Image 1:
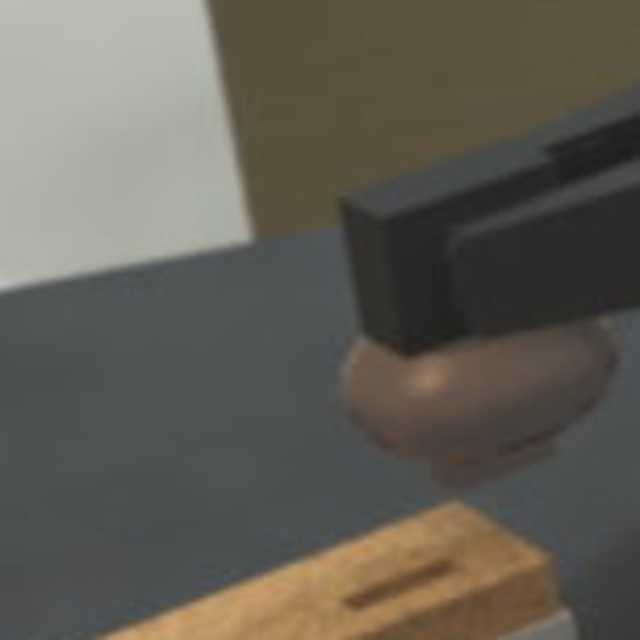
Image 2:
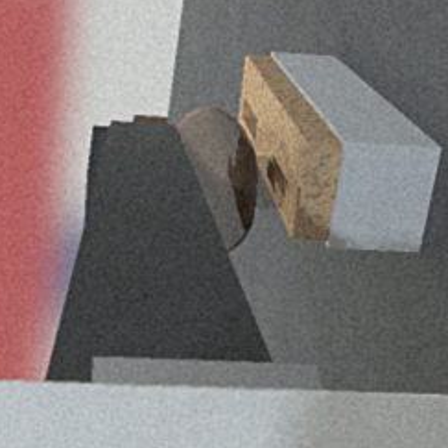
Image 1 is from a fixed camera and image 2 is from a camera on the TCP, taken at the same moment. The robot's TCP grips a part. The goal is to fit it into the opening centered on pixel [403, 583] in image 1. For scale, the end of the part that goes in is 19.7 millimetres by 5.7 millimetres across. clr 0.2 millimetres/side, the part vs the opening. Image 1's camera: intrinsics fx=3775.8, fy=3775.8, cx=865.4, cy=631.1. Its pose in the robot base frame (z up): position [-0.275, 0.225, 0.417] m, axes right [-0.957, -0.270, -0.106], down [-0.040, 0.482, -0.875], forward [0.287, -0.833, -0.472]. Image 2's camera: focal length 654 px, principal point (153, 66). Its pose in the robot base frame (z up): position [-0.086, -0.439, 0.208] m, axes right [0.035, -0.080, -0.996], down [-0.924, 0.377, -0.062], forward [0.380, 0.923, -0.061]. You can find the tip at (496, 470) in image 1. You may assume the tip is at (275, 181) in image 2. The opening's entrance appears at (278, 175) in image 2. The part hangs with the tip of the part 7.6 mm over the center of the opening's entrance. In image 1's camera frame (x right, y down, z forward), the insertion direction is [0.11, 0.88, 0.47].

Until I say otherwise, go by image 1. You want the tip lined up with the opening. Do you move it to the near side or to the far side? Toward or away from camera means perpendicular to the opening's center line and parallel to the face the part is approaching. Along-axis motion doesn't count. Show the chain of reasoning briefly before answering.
Image 1: tip at (496, 470), opening at (403, 583)
Image 2: tip at (275, 181), opening at (278, 175)
Let g be the gap along the axis, d the offset away from image 1's camera, and s the offset to the right in image 1
s ≈ 17.3 mm
In image 1 it looks 15.0 mm out along the axis: 0.9 g + 0.44 d - 0.01 s = 15.0
In image 2 it looks 0.9 mm out along the axis: 0.97 g - 0.2 d - 0.16 s = 0.9
Solving: g = 7.7 mm, d = 18.8 mm
Answer: near side

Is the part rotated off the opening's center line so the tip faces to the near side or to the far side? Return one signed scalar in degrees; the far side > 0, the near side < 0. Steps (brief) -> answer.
Tip at (496, 470)
30 mm back along its center line: (467, 296)
If it were straight, that would be at (467, 296)
The difference has a component of 0.0 px to the far side
At about 2.47 px/mm, that's 0.0 / 2.47 = 0.0 mm
Its back end leans asin(0.0 / 30) = 0° that way
Answer: 0

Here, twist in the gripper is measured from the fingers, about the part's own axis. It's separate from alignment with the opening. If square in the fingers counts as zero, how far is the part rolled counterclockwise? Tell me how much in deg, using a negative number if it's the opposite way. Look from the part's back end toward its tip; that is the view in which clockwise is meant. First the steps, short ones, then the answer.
Across its tip, its midline runs from (445, 490) to (546, 451)
Square in the fingers, that would run from (442, 488) to (549, 452)
So it's rolled about 5° counterclockwise
Answer: 5
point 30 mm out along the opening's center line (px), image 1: (370, 408)
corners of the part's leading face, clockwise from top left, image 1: (436, 485), (538, 446), (555, 456), (454, 495)
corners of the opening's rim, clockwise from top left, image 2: (272, 152), (287, 180), (284, 199), (270, 170)
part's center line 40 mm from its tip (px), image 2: (125, 173)
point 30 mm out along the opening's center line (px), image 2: (181, 170)
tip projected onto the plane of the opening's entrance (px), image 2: (302, 182)
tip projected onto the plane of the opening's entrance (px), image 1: (503, 513)
